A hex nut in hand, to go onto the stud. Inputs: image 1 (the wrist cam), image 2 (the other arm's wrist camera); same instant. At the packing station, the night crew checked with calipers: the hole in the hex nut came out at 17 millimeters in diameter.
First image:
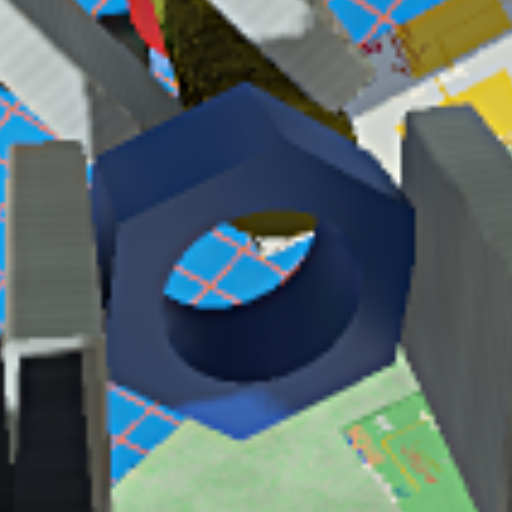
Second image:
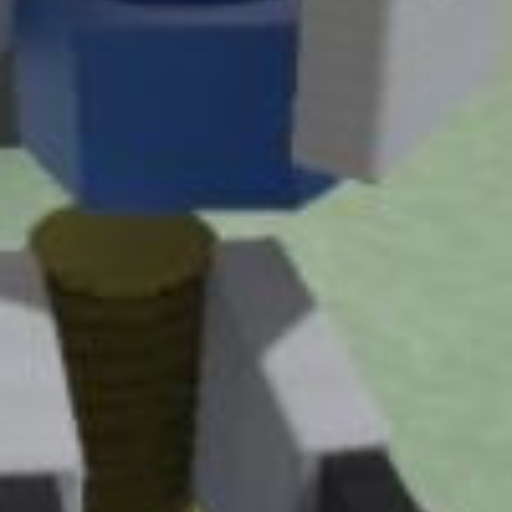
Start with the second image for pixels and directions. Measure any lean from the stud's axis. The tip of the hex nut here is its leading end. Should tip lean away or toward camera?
away

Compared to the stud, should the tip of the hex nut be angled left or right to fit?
Left.

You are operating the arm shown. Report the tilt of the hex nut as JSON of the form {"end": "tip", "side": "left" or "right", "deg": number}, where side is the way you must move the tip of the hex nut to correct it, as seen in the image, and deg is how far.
{"end": "tip", "side": "left", "deg": 5}

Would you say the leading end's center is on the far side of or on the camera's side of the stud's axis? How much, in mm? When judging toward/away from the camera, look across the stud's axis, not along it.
2.9 mm to the camera's side
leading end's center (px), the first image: [226, 227]
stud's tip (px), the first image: [284, 173]
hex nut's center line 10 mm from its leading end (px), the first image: [253, 279]
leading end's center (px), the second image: [210, 148]
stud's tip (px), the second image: [123, 235]
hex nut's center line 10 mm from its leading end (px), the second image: [206, 23]
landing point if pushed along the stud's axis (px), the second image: [203, 254]
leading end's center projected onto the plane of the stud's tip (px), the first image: [213, 185]
